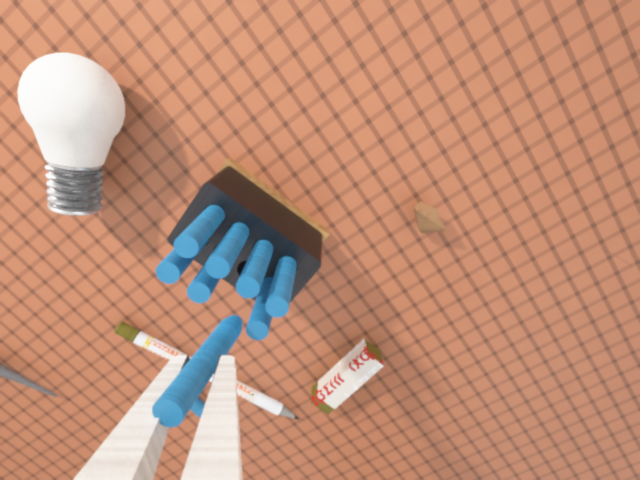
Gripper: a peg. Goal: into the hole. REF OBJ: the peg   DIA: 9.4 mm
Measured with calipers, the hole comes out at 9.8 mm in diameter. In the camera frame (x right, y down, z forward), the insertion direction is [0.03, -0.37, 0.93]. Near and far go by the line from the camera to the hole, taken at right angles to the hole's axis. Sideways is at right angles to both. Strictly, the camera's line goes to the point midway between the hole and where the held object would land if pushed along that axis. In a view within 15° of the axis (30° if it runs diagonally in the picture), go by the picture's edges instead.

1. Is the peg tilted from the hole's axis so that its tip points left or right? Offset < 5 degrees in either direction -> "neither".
Right
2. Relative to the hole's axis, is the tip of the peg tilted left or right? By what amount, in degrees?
8.3 degrees right
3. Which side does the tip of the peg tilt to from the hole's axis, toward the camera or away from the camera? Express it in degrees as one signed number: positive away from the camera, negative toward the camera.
2.6
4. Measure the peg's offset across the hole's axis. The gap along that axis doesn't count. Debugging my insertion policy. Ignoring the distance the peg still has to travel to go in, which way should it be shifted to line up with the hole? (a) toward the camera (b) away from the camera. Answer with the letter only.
a
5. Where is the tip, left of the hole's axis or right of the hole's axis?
Right
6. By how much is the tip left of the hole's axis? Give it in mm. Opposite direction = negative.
-4
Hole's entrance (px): [247, 270]
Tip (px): [235, 321]
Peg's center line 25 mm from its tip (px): [211, 354]
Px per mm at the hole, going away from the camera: 1.8
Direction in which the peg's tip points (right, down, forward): [0.14, -0.27, 0.95]
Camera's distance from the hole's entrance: 19.8 cm
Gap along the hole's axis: 35 mm
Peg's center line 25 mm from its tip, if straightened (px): [219, 360]
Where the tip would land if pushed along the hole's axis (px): [250, 282]
